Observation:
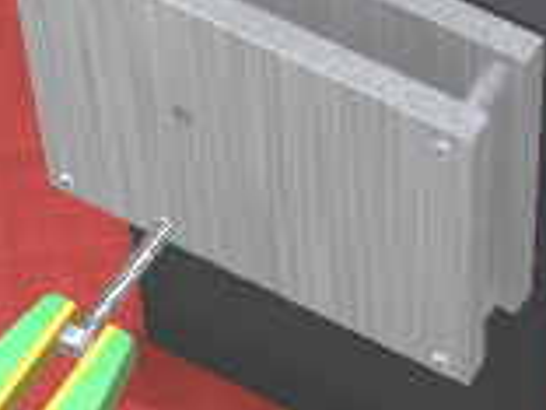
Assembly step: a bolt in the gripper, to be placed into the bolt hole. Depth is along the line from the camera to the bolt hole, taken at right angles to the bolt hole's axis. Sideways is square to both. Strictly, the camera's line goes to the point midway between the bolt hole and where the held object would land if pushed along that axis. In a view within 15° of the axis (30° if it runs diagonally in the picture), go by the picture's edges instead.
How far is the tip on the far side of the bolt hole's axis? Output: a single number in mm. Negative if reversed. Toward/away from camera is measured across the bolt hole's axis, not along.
6.7
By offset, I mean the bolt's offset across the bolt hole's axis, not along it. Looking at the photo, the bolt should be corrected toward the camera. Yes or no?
Yes
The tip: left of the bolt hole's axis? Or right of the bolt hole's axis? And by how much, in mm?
Right, 10.1 mm
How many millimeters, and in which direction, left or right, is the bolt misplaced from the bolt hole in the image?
10.1 mm, right
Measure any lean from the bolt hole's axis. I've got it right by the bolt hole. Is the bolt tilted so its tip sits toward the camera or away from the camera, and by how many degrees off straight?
Tip toward the camera, 7°
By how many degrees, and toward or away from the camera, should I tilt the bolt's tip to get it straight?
7 degrees, away from the camera.
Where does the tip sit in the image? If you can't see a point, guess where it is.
(167, 223)
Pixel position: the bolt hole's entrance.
(181, 115)
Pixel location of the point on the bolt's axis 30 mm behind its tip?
(76, 345)
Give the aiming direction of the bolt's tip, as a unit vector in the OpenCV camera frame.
[0.54, -0.78, 0.31]
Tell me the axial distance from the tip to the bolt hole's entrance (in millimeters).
16.6 mm
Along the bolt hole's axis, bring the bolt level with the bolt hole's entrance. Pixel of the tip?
(213, 162)
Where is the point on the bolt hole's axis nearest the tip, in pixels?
(134, 177)
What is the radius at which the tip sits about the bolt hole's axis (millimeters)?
12.1 mm
